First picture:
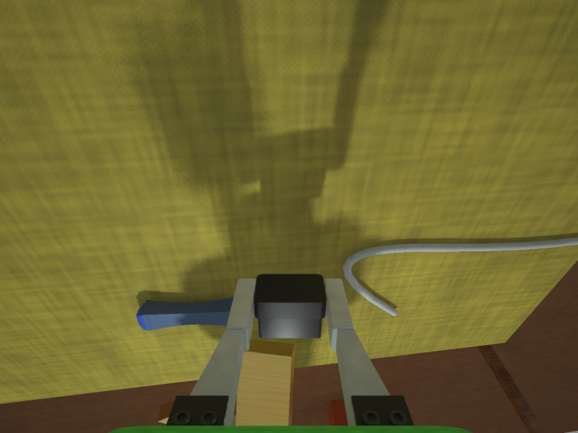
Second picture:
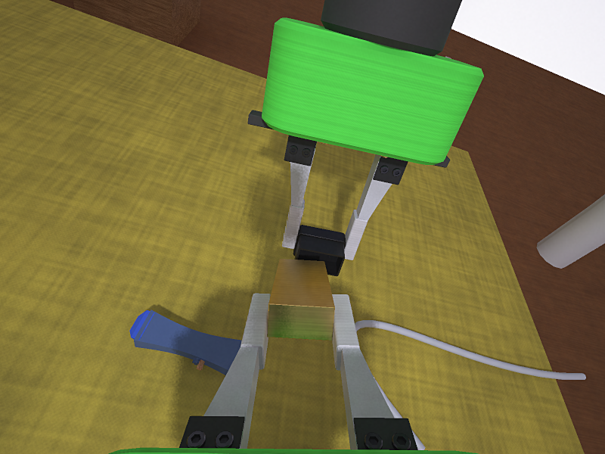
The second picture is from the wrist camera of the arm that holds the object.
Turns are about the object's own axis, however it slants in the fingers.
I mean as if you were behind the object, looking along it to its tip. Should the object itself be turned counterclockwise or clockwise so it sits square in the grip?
Counterclockwise
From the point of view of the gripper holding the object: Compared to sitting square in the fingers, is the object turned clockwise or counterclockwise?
Clockwise
